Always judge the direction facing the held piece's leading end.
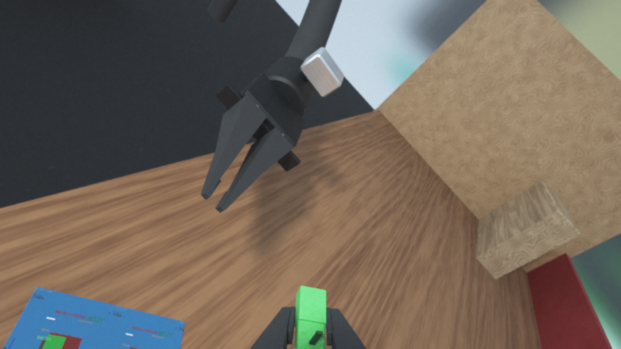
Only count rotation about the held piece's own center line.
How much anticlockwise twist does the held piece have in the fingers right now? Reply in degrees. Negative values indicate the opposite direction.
16
